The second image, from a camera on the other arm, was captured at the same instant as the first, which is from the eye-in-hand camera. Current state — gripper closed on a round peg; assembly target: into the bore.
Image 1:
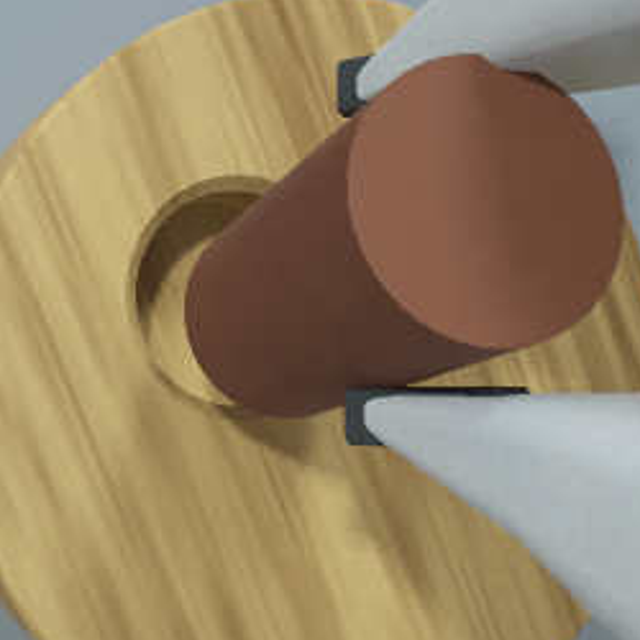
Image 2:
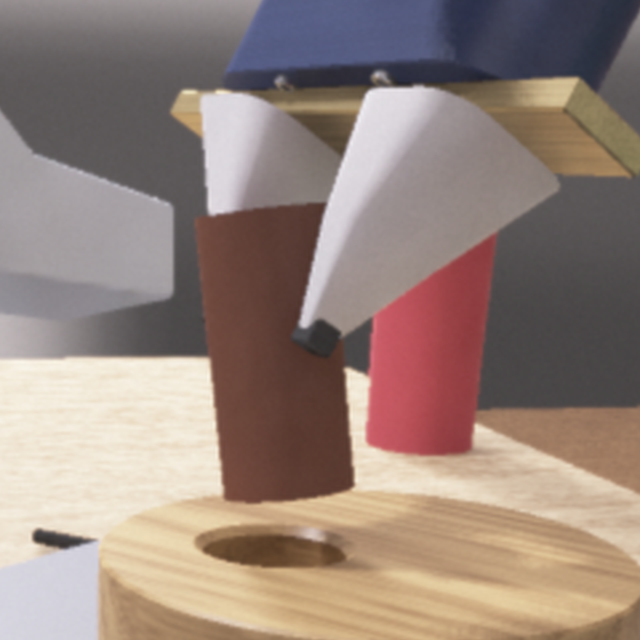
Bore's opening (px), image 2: [275, 544]
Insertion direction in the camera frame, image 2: [-0.03, 0.95, 0.30]
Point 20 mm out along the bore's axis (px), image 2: [279, 453]
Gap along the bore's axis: 12 mm
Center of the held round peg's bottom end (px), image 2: [289, 491]
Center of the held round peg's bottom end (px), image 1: [284, 315]
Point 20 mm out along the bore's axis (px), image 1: [301, 289]
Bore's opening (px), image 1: [243, 297]
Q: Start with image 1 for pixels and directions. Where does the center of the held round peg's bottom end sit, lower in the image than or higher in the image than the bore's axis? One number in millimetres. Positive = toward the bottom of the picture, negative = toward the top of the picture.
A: 3
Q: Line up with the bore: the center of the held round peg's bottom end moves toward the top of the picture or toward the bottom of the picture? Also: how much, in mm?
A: Up, 3 mm
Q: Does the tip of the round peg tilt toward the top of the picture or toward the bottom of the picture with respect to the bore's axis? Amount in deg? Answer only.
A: Down, 9°
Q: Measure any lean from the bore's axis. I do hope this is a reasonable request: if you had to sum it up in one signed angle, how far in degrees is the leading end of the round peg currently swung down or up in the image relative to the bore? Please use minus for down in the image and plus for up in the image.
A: -9°
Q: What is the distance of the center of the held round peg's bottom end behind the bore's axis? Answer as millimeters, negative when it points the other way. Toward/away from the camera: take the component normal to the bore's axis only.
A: 1
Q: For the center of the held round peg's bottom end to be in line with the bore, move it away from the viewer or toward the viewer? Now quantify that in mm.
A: Toward, 1 mm
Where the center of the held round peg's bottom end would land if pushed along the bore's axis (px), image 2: [286, 548]
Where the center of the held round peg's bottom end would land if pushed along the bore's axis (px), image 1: [249, 318]
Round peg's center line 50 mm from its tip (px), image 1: [452, 219]
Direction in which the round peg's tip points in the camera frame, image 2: [0.11, 0.97, 0.20]
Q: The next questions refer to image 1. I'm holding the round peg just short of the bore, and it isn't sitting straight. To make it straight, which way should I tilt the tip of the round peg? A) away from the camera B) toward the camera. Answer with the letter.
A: B
